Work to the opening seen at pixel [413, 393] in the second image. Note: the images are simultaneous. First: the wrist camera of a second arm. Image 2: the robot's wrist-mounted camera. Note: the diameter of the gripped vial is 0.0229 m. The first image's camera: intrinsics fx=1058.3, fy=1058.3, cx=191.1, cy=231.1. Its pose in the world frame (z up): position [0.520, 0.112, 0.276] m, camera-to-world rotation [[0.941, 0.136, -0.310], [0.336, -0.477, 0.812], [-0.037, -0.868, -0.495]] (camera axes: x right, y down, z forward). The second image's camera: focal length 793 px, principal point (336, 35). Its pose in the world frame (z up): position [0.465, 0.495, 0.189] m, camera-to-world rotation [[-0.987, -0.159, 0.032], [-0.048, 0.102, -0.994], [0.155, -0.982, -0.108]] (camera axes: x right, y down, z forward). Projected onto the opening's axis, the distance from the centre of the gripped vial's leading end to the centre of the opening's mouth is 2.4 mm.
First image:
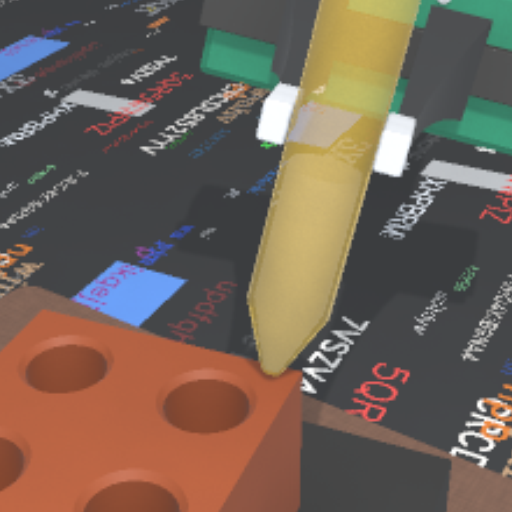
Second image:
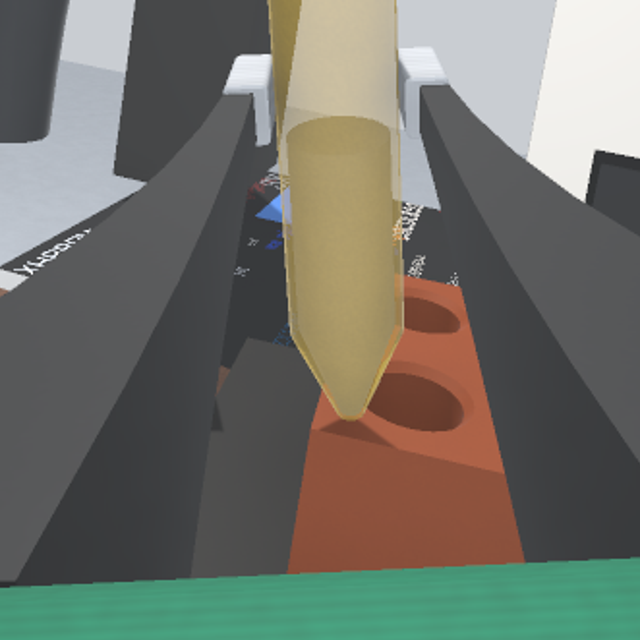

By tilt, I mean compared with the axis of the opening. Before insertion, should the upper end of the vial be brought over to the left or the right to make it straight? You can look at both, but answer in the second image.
right
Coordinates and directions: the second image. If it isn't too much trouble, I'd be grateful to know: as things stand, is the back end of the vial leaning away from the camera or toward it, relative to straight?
Toward
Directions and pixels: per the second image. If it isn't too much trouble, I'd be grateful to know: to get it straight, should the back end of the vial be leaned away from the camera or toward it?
Away
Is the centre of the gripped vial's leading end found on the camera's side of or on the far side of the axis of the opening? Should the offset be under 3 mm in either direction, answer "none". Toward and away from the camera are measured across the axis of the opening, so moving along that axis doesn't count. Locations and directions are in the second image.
camera's side
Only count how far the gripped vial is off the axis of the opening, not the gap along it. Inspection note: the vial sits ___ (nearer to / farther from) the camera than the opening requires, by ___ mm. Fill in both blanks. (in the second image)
Nearer to, 16.4 mm
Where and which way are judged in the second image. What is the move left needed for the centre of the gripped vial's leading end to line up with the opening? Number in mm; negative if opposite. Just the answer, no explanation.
-12.5
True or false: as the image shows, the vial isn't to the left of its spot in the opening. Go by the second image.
False
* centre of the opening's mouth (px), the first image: (206, 400)
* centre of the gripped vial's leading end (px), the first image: (271, 370)
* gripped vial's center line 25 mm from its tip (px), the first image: (292, 291)
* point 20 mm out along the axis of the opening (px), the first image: (203, 340)
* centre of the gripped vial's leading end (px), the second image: (350, 410)
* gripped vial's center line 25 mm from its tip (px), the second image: (346, 304)
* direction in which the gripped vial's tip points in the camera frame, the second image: [0.04, 0.96, 0.26]
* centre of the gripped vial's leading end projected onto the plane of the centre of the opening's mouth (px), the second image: (348, 421)
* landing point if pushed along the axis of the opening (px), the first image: (271, 376)
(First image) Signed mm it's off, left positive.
-18.1 mm
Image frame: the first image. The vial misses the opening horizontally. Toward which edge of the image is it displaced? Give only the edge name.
right
